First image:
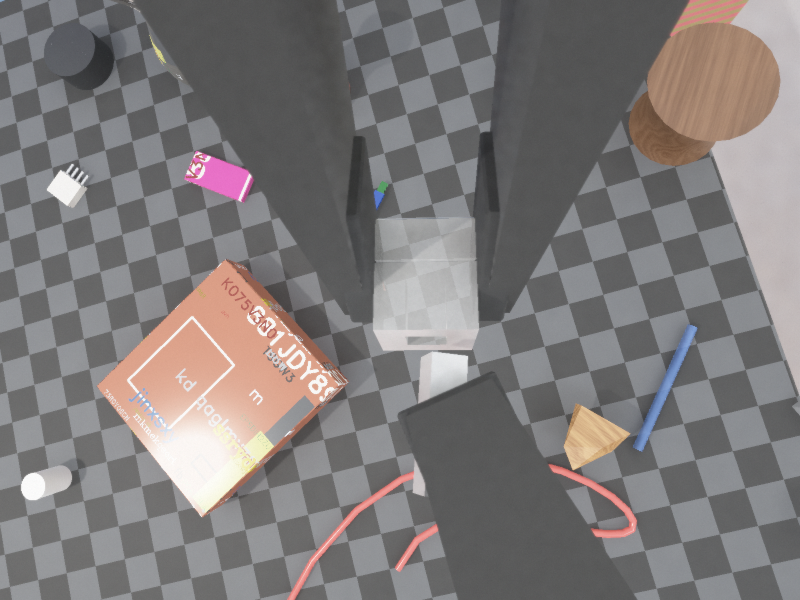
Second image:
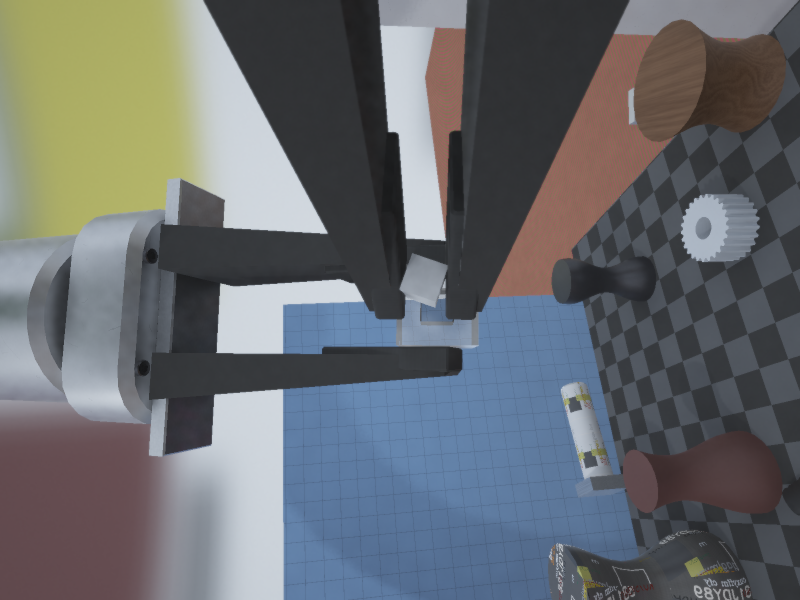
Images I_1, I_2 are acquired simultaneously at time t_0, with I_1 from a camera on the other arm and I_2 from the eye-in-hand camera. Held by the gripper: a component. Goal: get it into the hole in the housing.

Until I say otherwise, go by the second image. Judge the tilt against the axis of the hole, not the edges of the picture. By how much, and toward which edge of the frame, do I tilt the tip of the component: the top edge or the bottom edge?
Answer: 4° toward the bottom edge
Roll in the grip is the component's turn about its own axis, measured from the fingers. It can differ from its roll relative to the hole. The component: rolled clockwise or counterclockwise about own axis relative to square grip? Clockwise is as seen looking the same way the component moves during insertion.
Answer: clockwise
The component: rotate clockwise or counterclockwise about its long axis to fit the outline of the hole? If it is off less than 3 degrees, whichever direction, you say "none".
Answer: counterclockwise
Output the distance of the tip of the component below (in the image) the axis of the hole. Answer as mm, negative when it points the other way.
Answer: -3.6
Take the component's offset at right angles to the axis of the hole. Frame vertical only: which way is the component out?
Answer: Toward the top
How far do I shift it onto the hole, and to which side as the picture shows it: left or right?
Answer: 2.8 mm to the right
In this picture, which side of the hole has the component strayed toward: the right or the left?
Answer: It has strayed toward the left.
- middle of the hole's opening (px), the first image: [426, 340]
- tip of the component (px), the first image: [443, 356]
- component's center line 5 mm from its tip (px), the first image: [442, 381]
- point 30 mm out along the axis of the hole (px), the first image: [427, 491]
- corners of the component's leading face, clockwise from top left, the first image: [420, 357], [432, 351], [467, 356], [454, 361]
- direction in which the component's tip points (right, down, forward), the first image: [0.07, -0.96, 0.28]
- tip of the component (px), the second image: [425, 288]
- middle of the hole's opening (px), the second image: [437, 304]
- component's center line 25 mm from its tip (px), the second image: [424, 278]
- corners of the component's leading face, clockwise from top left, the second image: [416, 269], [445, 279], [435, 307], [406, 297]
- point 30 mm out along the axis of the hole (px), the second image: [438, 286]
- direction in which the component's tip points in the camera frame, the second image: [0.06, 0.06, 1.00]
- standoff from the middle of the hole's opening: 3.9 mm
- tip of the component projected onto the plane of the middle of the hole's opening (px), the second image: [426, 290]
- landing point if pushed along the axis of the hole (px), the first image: [443, 337]
